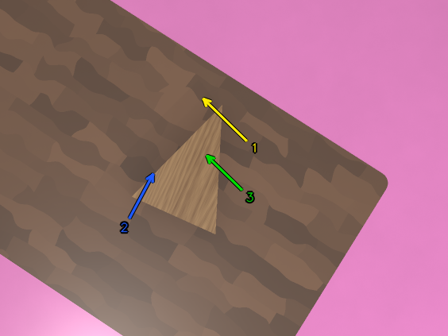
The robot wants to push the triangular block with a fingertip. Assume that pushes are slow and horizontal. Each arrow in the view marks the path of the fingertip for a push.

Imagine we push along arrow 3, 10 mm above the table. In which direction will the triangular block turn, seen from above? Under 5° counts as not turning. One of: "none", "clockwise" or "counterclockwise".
counterclockwise
